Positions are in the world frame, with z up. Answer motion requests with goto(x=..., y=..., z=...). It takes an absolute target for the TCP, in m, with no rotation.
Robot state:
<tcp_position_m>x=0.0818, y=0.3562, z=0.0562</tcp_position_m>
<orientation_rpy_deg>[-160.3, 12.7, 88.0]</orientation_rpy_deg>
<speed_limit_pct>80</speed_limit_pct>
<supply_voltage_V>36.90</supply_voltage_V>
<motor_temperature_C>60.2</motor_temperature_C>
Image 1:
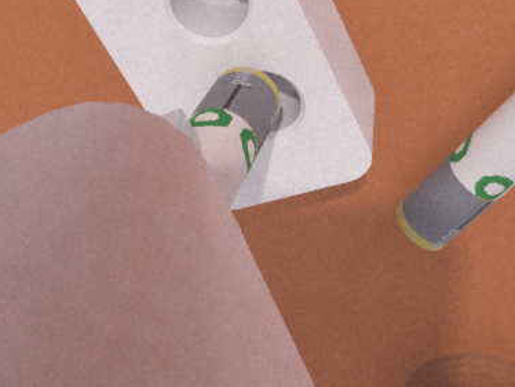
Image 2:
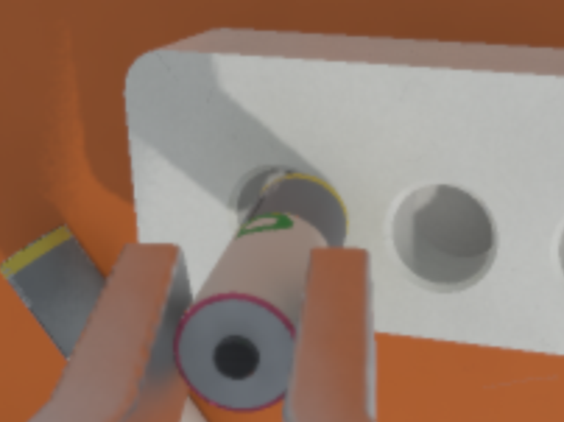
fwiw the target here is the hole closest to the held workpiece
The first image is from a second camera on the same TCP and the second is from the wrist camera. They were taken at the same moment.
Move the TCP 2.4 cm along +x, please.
goto(x=0.1058, y=0.3562, z=0.0562)
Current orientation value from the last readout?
[-160.3, 12.7, 88.0]
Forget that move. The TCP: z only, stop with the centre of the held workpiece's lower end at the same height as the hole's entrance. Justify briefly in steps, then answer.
Now at x=0.0818, y=0.3562, z=0.0562
Move by x=0.0000, y=0.0000, z=-0.0026
x: 0.0818 + 0.0000 = 0.0818
y: 0.3562 + 0.0000 = 0.3562
z: 0.0562 - 0.0026 = 0.0536
=> goto(x=0.0818, y=0.3562, z=0.0536)
